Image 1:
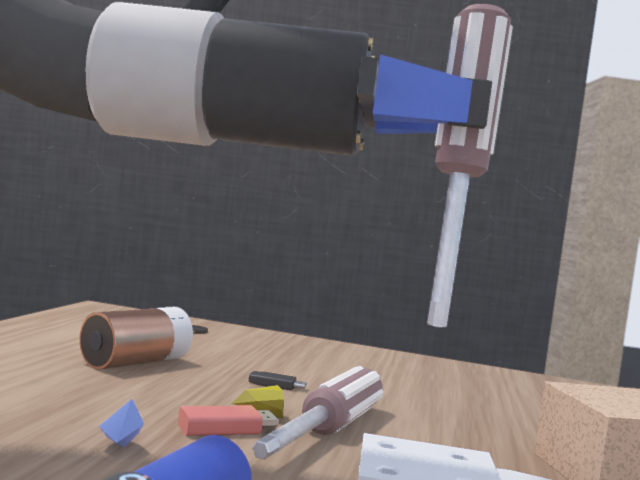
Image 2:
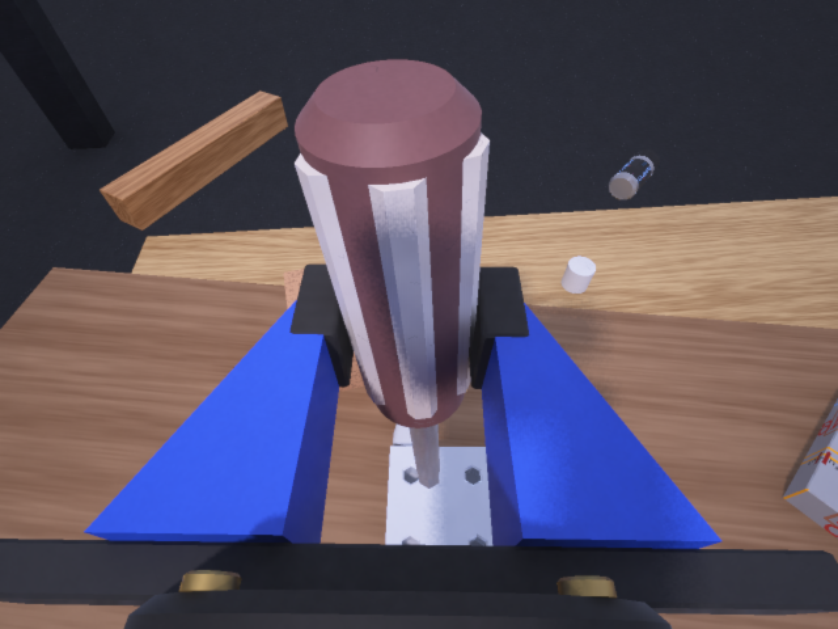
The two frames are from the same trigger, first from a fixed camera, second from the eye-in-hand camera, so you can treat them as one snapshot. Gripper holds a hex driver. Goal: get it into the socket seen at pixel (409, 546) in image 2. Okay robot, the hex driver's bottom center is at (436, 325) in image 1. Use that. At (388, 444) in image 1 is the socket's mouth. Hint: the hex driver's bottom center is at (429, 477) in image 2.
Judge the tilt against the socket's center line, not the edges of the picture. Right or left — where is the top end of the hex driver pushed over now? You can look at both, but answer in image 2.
It is pushed over to the left.
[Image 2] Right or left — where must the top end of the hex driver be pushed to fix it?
It must be pushed to the right.
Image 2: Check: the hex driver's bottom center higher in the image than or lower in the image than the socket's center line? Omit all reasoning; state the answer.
higher
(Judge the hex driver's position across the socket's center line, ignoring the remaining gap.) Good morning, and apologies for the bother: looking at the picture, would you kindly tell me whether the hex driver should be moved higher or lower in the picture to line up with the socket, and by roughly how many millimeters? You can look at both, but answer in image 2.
Lower, by 13 mm
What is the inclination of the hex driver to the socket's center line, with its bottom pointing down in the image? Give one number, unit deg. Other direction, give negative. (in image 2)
1
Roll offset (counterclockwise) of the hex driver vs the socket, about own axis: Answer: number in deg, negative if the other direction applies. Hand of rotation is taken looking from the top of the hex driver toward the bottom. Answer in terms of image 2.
0
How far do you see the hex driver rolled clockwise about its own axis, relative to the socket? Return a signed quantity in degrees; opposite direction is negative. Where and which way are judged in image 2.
0
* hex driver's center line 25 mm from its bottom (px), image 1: (445, 266)
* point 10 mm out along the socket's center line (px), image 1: (391, 422)
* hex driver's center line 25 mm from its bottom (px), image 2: (426, 451)
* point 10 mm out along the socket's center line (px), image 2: (409, 541)
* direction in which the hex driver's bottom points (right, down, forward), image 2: [0.06, 0.62, 0.78]
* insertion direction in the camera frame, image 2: [-0.01, 0.61, 0.79]
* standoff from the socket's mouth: 55 mm
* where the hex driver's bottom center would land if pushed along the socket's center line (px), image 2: (426, 514)
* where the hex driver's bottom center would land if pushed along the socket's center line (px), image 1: (419, 455)
